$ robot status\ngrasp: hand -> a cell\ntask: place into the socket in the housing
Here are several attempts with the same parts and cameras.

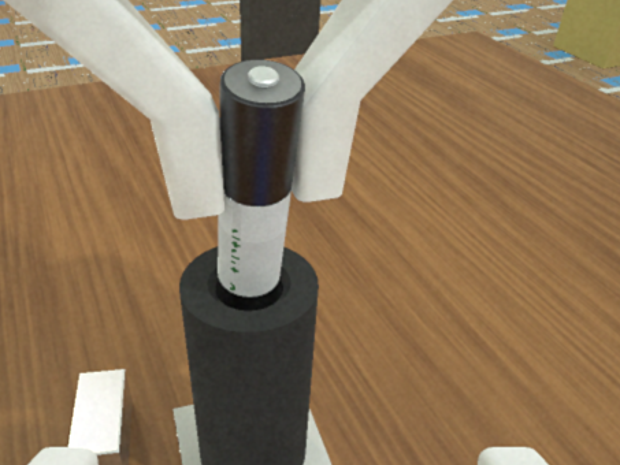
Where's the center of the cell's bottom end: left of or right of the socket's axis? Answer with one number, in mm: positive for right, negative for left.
0
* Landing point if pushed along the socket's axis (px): (249, 282)
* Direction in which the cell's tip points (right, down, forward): [-0.09, 0.65, 0.76]
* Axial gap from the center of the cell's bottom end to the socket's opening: 3 mm

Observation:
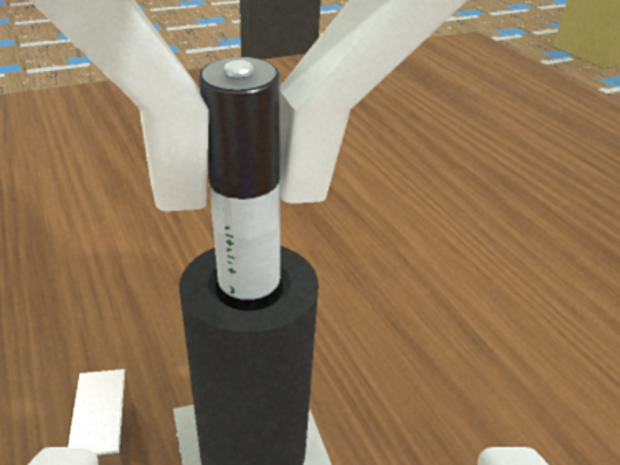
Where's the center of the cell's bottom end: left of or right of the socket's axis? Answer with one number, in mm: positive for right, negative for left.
0
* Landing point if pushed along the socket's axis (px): (249, 281)
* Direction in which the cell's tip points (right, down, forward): [0.00, 0.73, 0.68]
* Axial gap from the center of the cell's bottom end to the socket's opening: 1 mm

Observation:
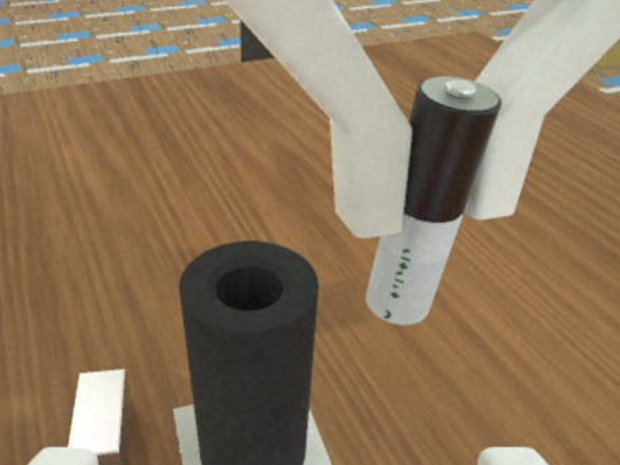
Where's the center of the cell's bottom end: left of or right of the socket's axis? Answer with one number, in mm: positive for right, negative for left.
+34
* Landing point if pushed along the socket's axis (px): (396, 304)
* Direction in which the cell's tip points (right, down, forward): [-0.08, 0.75, 0.66]
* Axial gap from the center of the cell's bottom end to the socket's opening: 1 mm

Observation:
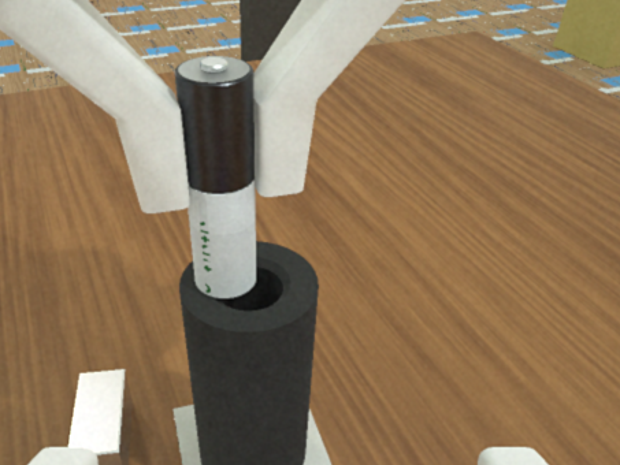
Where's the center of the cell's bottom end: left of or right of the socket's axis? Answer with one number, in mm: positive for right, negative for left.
-5
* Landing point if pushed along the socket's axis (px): (225, 279)
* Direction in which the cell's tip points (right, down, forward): [-0.02, 0.77, 0.64]
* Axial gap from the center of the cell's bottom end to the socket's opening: 0 mm
